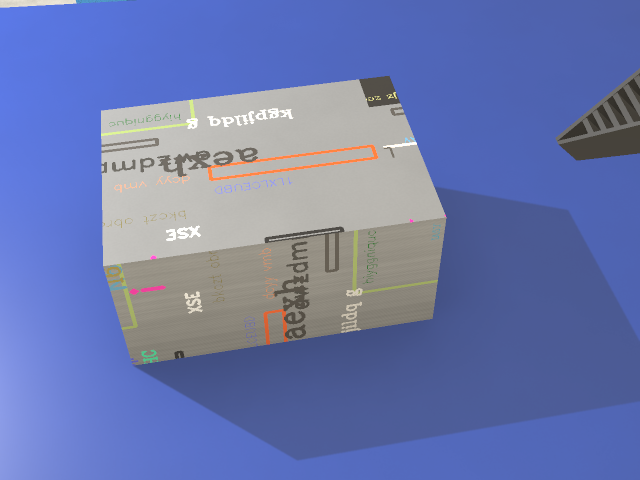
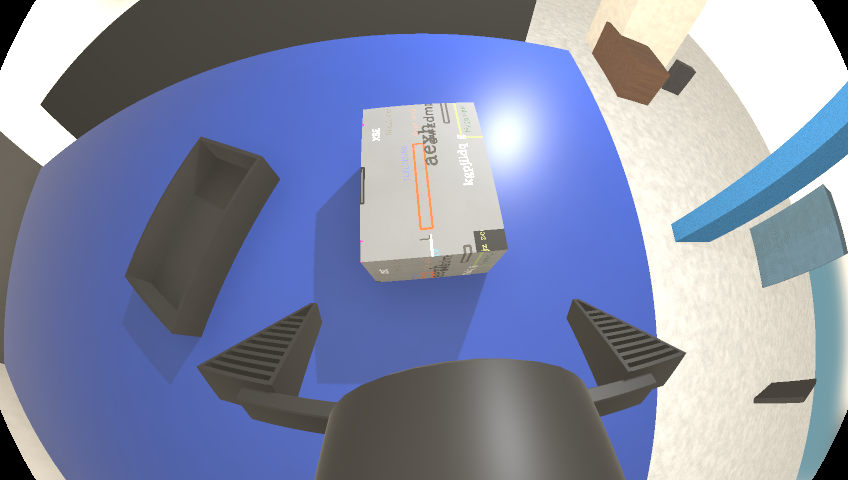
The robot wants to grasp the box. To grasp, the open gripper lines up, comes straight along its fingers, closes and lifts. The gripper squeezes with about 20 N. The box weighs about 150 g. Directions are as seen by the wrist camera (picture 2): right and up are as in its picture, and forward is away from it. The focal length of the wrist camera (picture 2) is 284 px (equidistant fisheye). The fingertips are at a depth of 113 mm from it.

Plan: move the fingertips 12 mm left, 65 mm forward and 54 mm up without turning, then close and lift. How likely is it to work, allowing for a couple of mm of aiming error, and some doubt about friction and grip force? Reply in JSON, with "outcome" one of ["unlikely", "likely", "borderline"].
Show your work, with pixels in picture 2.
Open fingertips: [337, 205] and [506, 204]
Their height above the table: 52 mm
Way in: clear.
The fingers overlap it by 14 mm from their tips.
Width at the pads: 85 mm
Once gripped, the pads press on it head-on.
Weight: about 150 g
Center of mass: [425, 189]
The pads can hold that.
Answer: {"outcome": "likely"}

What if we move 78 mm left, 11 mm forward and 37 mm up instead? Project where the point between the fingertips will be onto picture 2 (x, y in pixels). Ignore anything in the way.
[281, 227]

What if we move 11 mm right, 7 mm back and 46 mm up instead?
[480, 199]
